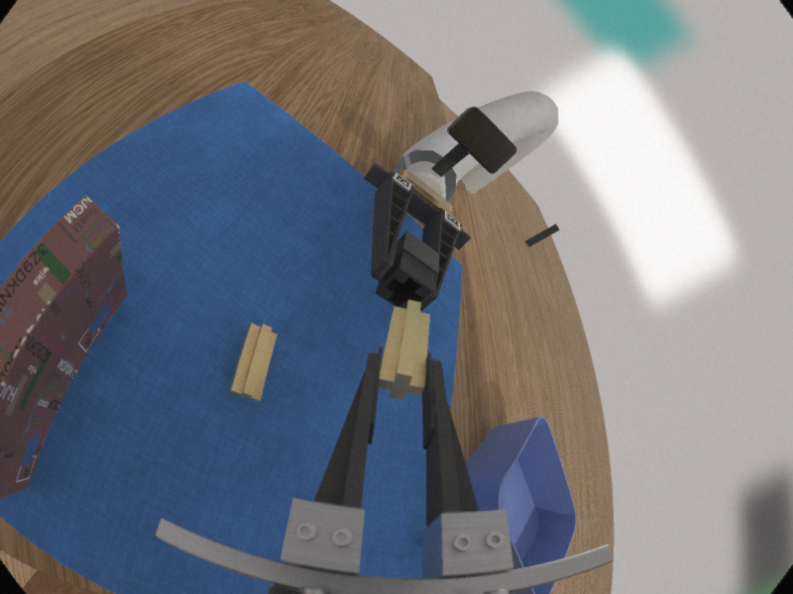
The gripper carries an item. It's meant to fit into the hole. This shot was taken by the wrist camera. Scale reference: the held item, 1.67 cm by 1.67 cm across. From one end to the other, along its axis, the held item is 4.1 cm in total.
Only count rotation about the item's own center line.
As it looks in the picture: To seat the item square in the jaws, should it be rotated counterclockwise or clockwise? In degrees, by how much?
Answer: 3 degrees counterclockwise
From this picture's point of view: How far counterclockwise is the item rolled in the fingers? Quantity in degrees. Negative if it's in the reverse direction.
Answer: -3
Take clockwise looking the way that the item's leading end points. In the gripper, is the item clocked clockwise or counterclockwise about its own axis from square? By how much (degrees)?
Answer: 3 degrees clockwise
